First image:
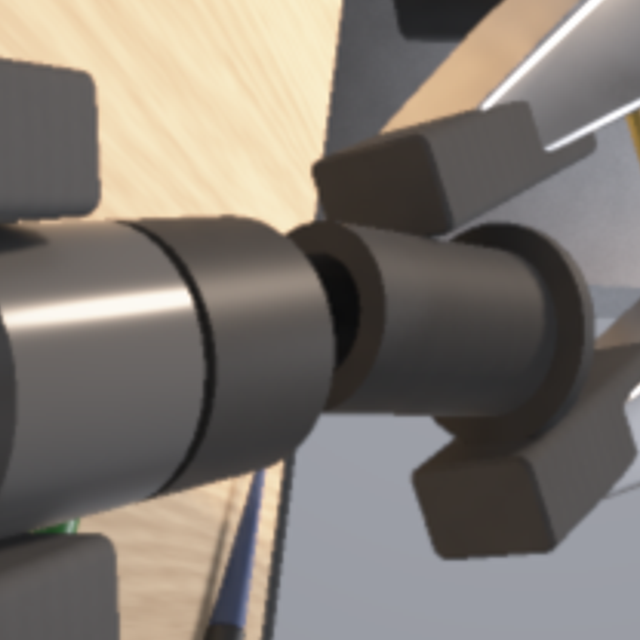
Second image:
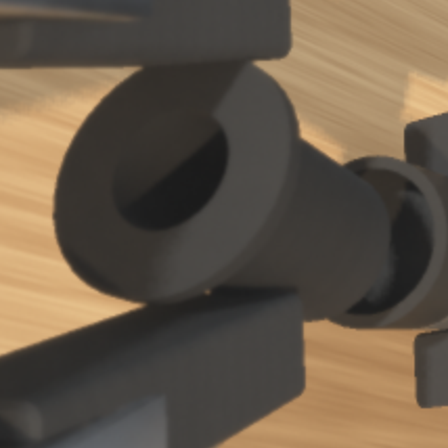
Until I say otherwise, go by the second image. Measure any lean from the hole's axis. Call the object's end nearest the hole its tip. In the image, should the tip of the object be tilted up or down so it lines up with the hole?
up
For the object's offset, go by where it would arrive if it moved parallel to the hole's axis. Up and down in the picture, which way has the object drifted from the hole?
Down
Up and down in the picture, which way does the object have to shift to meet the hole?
Up
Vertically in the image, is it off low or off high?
Low
